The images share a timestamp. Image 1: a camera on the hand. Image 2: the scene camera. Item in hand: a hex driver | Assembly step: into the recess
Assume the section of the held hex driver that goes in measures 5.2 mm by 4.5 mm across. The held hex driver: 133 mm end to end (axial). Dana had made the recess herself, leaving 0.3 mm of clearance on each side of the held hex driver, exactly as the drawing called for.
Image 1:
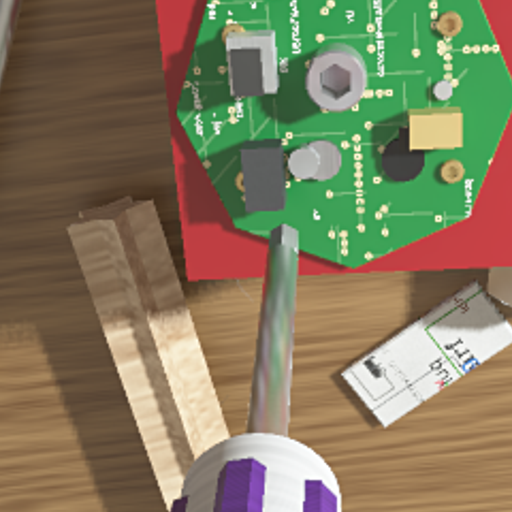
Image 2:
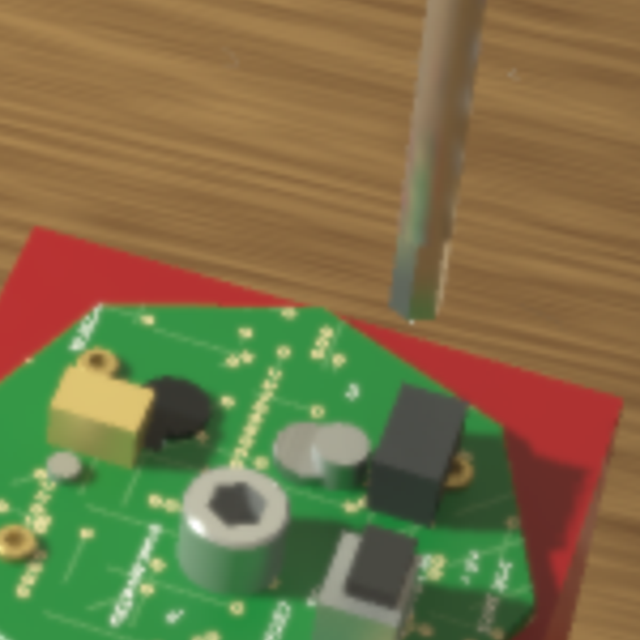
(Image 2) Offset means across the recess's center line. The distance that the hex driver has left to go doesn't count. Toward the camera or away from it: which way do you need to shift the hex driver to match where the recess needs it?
Toward
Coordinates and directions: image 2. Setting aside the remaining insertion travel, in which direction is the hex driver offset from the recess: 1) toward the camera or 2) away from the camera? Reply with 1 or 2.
2
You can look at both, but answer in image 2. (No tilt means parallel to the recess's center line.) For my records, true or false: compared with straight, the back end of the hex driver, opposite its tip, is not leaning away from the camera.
False
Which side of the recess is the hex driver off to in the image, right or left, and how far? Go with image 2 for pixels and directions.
Right, 13.5 mm
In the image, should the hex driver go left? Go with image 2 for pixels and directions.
Yes
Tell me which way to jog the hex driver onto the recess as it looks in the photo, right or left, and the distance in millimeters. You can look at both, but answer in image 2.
Left, 13.5 millimeters
